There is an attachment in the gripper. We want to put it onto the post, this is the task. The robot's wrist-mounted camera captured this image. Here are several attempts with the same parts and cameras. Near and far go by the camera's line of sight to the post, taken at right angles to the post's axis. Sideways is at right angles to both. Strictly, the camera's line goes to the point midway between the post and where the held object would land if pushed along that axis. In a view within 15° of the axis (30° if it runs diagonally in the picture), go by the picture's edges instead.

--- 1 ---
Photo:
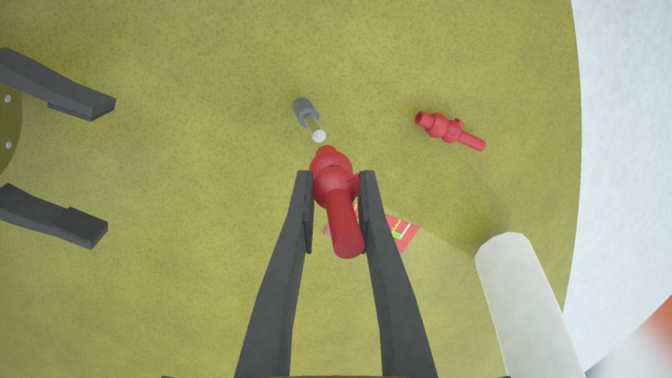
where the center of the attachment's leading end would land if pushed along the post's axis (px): (319, 142)
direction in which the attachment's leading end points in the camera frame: [-0.13, -0.52, 0.84]

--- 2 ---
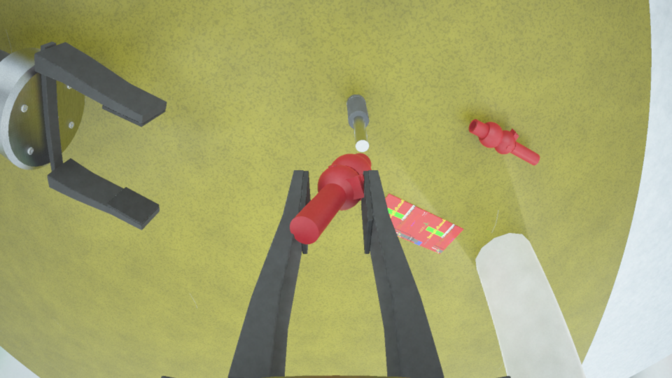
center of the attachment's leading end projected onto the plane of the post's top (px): (358, 144)
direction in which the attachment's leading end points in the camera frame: [0.33, -0.38, 0.87]

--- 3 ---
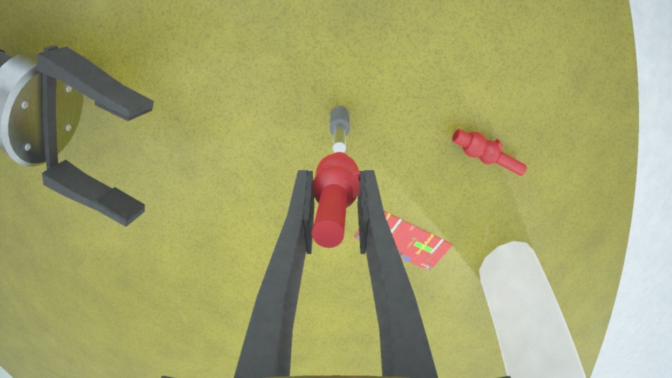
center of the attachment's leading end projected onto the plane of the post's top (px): (339, 145)
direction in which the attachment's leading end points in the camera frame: [0.06, -0.40, 0.91]

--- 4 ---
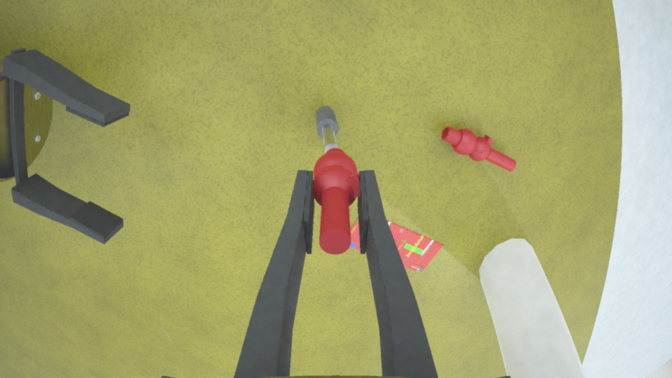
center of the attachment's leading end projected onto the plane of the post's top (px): (333, 149)
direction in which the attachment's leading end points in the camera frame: [0.00, -0.47, 0.88]

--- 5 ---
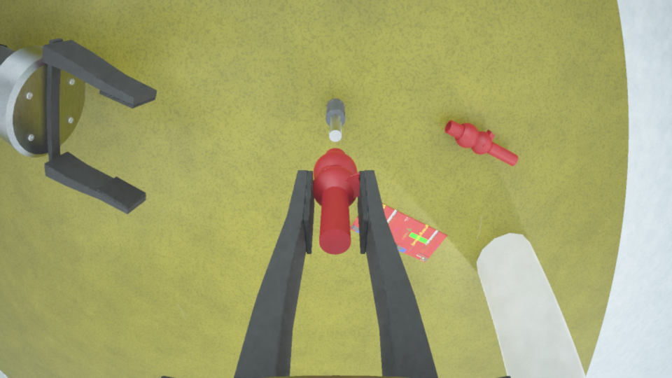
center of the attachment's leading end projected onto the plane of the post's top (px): (335, 135)
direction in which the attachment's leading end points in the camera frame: [0.00, -0.47, 0.88]

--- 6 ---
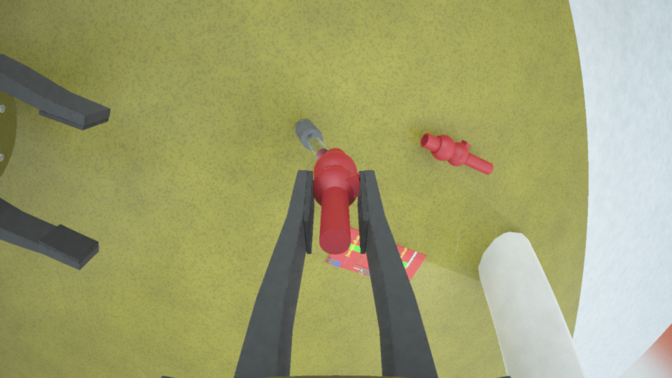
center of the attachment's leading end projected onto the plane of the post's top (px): (332, 154)
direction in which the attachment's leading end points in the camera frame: [0.00, -0.47, 0.88]

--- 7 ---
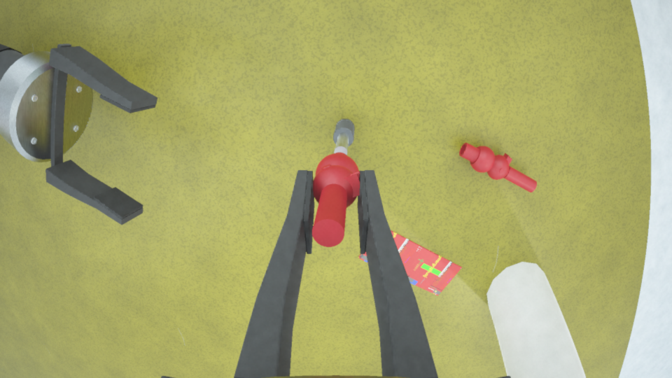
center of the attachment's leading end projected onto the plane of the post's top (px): (341, 152)
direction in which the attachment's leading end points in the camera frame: [0.06, -0.39, 0.92]

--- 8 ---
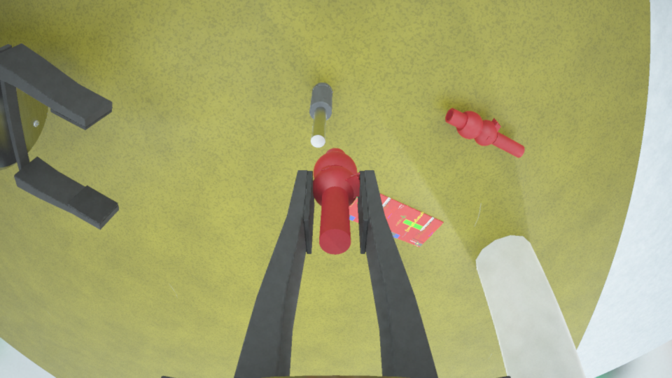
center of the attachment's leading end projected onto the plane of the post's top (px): (335, 149)
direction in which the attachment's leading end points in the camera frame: [0.00, -0.47, 0.88]
